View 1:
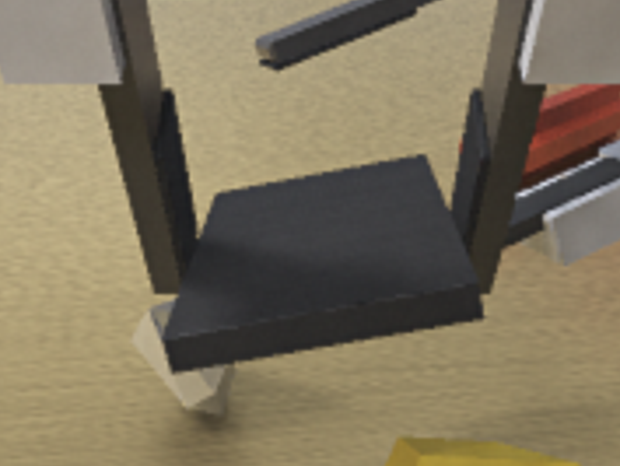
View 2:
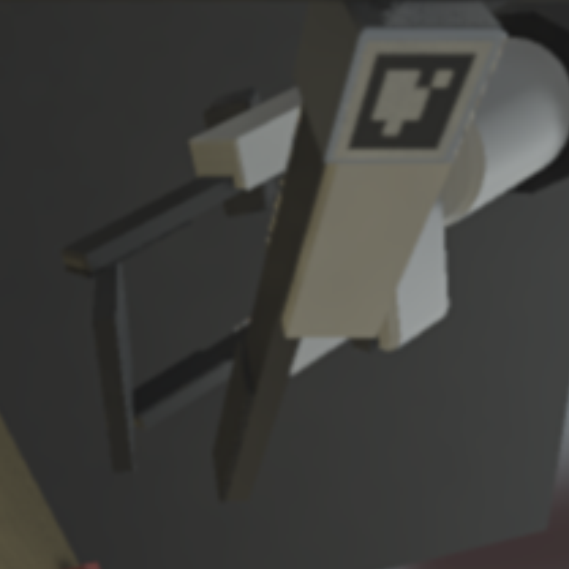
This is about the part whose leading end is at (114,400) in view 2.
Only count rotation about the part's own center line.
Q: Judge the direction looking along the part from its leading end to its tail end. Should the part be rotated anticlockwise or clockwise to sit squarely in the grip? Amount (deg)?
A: anticlockwise, 11°
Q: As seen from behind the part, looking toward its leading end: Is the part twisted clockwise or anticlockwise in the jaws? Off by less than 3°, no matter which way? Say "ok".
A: anticlockwise
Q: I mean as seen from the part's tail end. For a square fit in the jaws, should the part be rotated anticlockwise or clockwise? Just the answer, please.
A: clockwise
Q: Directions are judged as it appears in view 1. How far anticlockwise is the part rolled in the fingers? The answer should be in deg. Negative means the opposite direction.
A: +11
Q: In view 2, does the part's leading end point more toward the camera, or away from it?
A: toward
